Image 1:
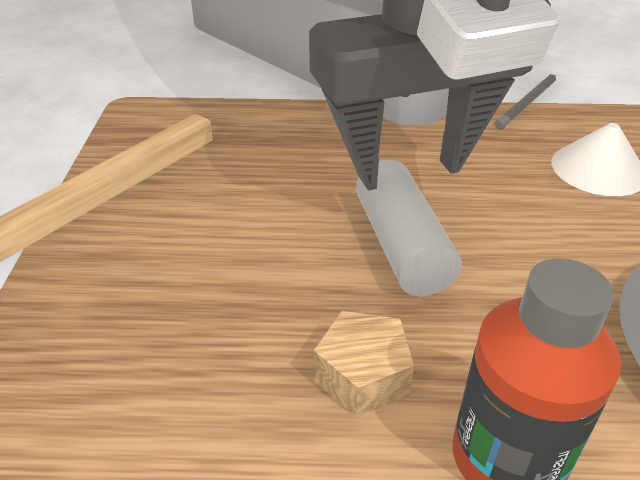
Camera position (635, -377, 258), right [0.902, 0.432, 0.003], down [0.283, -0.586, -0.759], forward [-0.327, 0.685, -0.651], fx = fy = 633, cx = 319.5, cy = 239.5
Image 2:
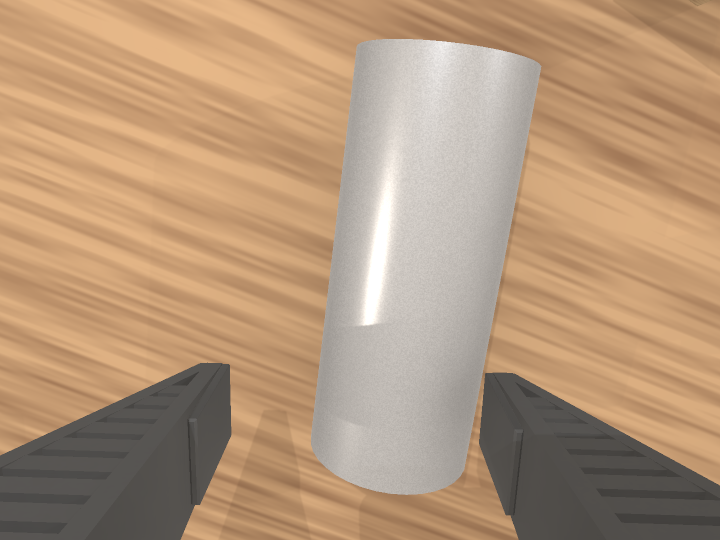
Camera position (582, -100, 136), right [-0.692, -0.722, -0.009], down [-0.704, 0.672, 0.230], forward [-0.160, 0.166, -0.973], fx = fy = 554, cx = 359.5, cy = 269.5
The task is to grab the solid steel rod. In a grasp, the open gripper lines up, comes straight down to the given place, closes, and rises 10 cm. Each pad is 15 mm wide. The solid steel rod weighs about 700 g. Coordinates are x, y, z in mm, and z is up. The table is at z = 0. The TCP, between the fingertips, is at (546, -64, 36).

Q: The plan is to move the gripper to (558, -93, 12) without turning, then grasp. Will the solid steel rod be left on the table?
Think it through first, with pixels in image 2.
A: Open fingertips: (306, 231) and (523, 238)
Their height above the table: 12 mm
Way in: clear.
The fingers overlap it by 24 mm from their tips.
Width at the pads: 37 mm
Once gripped, the pads press on it about 5° from head-on.
Weight: about 700 g
Center of mass: (415, 268), 7 mm horizontally from the middle of where it's gripped
The pads can hold that.
Answer: No

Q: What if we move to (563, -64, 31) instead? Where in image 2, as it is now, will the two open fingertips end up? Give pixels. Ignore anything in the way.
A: (176, 333) and (421, 341)

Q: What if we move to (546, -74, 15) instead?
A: (284, 328) and (498, 335)

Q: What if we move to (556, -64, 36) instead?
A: (194, 366) and (448, 374)
